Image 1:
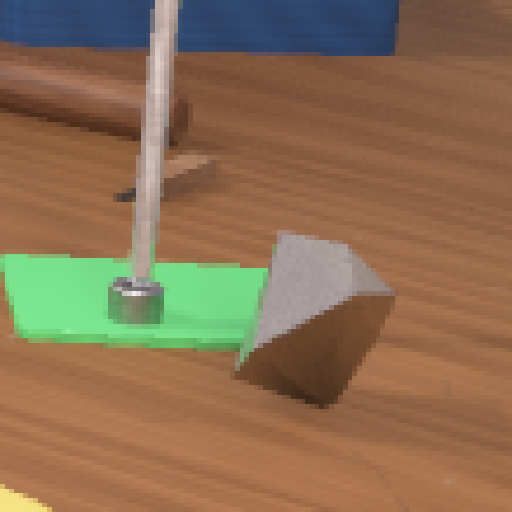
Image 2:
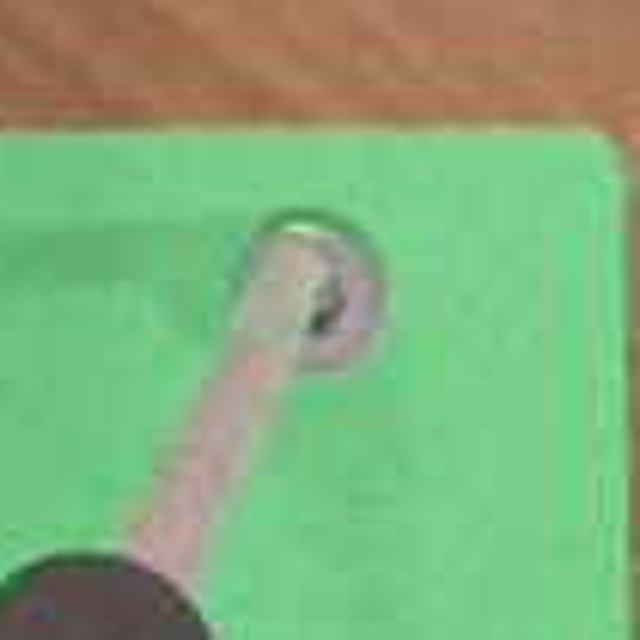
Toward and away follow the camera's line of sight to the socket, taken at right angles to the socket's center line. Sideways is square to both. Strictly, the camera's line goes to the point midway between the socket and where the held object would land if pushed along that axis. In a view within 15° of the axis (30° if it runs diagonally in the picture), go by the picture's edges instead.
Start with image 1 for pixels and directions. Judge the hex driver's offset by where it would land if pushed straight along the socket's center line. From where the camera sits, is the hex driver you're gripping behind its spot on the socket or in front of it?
In front

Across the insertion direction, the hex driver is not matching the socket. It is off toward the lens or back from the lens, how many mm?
Toward the lens, 3 mm.
